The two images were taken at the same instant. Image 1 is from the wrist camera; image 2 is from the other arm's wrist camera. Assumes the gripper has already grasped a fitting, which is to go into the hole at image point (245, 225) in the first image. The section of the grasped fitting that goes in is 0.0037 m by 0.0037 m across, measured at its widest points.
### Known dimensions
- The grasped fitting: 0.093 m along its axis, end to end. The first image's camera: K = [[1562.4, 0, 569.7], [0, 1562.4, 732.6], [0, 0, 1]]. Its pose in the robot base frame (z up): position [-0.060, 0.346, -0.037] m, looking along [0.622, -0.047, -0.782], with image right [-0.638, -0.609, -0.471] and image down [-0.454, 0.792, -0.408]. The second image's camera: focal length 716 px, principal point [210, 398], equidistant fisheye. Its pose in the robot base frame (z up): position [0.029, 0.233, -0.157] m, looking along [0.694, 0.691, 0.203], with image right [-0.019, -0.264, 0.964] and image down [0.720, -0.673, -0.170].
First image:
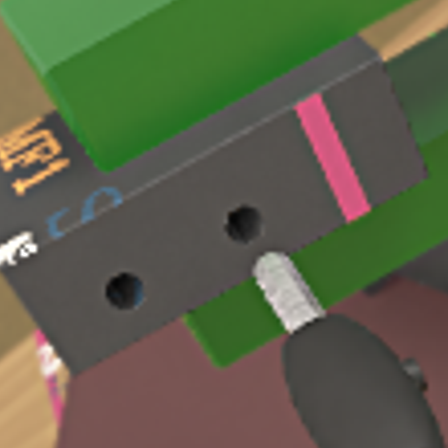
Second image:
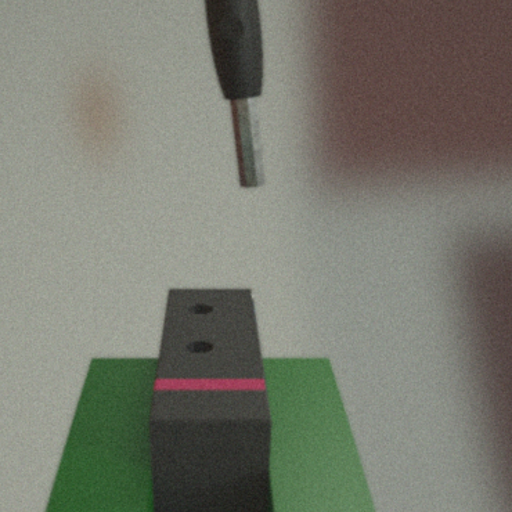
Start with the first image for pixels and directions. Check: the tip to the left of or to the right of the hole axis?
left
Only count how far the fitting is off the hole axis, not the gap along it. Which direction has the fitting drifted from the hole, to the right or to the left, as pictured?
It has drifted to the left.
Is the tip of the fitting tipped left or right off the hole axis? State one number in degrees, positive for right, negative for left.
-1
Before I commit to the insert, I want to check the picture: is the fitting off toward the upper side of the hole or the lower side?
It's off toward the upper side in the picture.
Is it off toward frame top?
Yes
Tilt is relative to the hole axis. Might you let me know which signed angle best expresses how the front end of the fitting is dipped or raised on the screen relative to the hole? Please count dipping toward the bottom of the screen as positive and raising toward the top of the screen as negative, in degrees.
-7°
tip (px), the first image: [272, 268]
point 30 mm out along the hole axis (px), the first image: [335, 345]
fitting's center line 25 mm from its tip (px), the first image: [367, 416]
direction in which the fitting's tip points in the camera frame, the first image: [-0.45, -0.70, 0.56]
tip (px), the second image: [252, 185]
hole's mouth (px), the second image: [199, 346]
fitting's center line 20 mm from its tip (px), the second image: [236, 47]
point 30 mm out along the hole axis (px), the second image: [197, 151]
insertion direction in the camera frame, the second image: [0.00, 0.87, 0.49]
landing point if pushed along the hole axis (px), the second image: [249, 341]
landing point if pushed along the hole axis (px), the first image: [200, 173]
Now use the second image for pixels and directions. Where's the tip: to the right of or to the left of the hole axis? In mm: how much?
right, 8 mm
